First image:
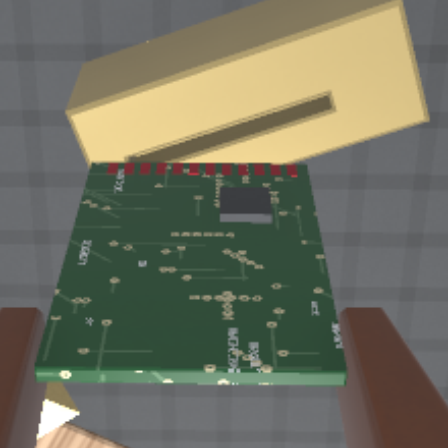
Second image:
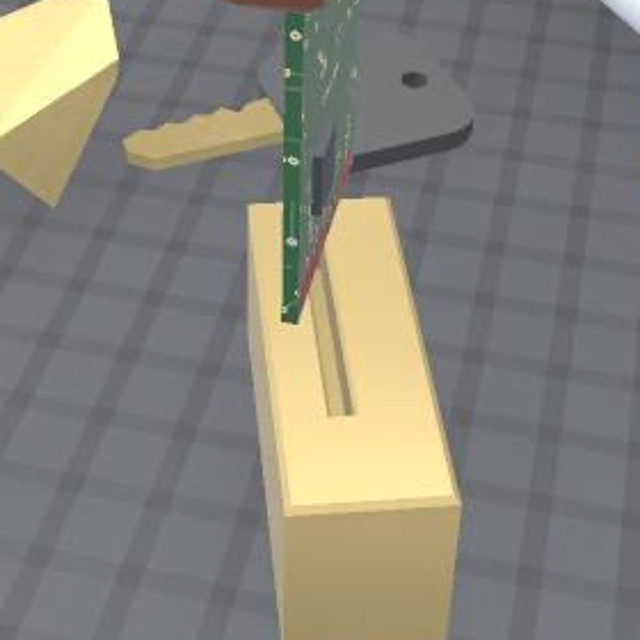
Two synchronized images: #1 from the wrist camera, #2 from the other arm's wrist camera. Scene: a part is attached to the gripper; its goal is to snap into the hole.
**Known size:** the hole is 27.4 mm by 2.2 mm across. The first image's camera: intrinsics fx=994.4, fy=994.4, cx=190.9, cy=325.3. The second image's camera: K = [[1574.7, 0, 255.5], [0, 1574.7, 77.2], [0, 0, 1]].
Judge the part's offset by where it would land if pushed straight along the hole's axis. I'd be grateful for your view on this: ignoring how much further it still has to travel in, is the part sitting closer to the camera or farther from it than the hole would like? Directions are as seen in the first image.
farther

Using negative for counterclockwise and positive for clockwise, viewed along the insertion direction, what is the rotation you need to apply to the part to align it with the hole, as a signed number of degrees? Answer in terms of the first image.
-19.2°

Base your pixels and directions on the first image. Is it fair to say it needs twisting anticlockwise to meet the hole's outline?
Yes
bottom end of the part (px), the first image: (199, 168)
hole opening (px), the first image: (228, 134)
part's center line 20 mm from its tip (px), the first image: (196, 239)
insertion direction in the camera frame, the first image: [0.02, -0.52, 0.85]
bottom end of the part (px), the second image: (319, 237)
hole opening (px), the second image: (326, 314)
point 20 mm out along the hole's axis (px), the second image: (331, 164)
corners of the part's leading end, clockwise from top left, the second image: (338, 159), (352, 161), (297, 326), (281, 323)
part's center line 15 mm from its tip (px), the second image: (322, 121)
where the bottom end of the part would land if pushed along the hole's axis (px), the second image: (317, 287)
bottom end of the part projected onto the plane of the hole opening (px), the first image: (199, 147)

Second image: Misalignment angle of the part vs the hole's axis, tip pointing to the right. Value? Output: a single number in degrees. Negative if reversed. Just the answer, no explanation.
0.0

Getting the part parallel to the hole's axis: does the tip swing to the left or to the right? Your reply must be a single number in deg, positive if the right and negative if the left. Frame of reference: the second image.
0.0
